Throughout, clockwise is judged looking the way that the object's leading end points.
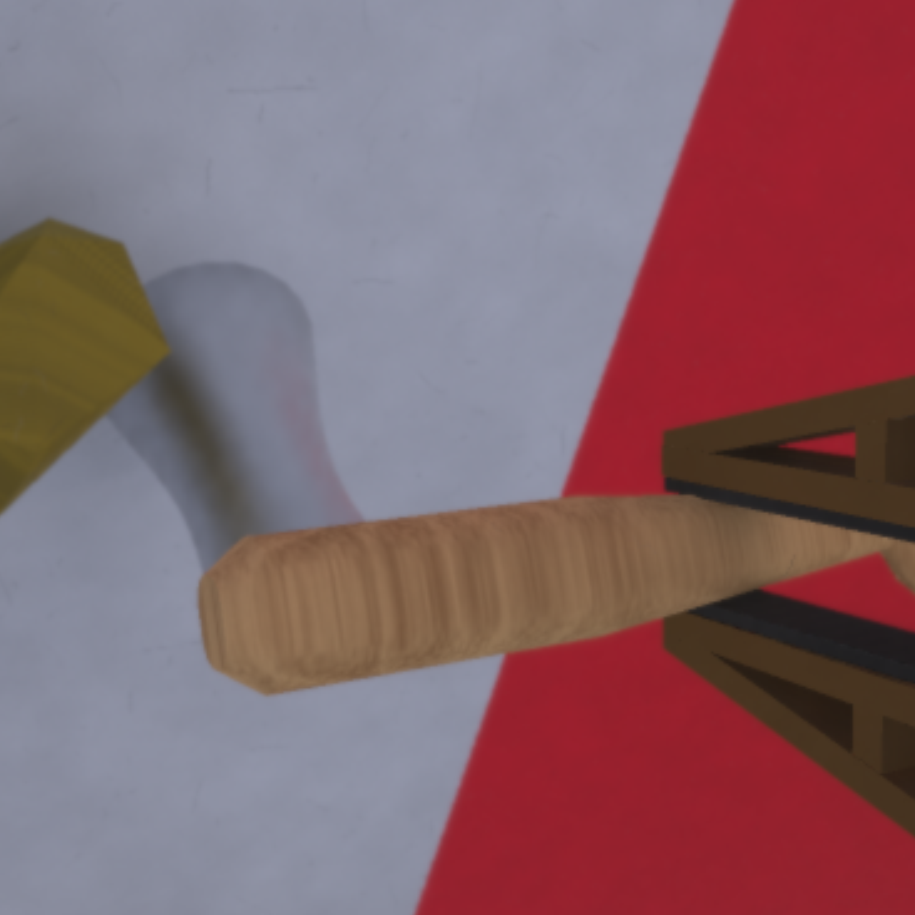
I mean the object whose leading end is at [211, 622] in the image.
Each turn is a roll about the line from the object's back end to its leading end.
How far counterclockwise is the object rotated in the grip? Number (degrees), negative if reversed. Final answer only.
-15.0
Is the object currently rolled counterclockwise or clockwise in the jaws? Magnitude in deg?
Clockwise, 15.0°
